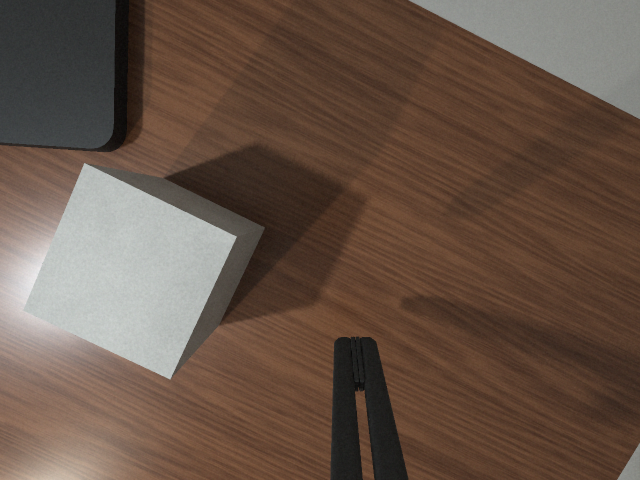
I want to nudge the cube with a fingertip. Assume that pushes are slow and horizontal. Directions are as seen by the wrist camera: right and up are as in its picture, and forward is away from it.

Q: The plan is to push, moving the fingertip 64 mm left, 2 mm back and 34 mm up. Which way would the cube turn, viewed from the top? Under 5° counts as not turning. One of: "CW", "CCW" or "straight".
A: CCW
